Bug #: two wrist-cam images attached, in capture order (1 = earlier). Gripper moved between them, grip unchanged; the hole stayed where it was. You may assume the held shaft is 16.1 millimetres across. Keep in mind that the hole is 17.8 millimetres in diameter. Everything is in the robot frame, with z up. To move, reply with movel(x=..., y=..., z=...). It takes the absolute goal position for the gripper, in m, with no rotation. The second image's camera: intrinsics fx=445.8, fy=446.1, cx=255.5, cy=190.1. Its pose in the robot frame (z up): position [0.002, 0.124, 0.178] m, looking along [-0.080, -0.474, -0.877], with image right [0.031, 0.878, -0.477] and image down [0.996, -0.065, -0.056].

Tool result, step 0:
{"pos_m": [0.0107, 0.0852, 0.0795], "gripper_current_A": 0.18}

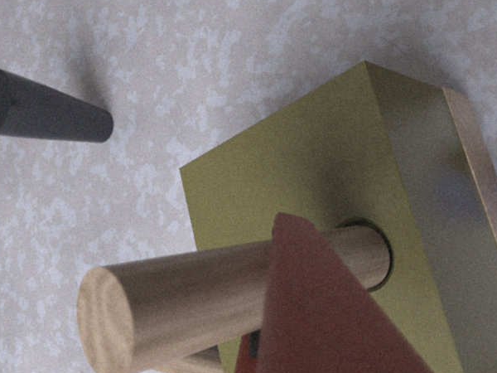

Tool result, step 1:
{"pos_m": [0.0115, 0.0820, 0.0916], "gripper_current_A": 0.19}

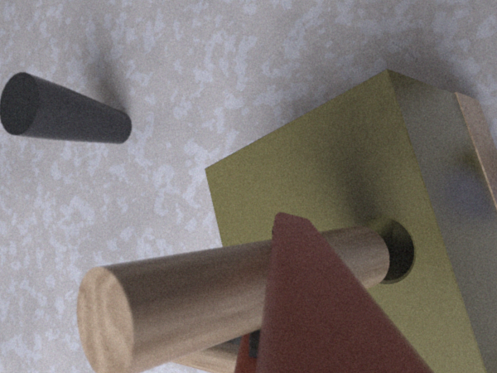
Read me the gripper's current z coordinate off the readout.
0.0916 m

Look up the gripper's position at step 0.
[0.0107, 0.0852, 0.0795]
